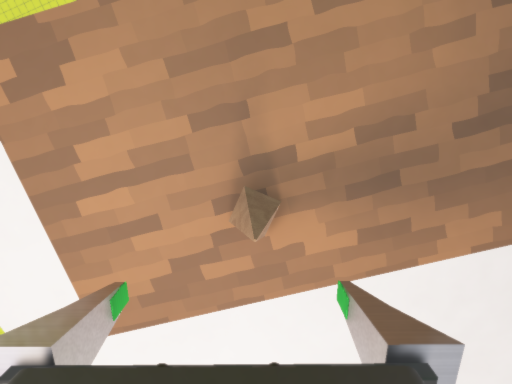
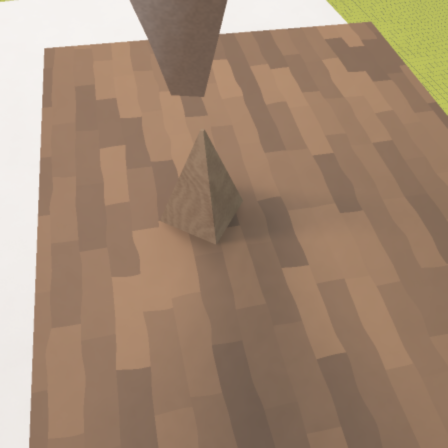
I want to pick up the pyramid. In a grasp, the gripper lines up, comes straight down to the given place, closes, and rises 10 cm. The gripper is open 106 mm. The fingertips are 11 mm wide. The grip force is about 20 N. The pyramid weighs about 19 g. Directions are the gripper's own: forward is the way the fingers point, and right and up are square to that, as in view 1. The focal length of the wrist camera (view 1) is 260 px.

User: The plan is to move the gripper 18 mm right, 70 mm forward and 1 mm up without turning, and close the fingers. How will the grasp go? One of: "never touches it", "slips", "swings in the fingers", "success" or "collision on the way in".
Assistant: success

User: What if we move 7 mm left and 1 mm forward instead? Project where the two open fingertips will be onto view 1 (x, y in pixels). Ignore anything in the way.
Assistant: (114, 290) and (322, 289)

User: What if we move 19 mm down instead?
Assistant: (132, 322) and (334, 321)
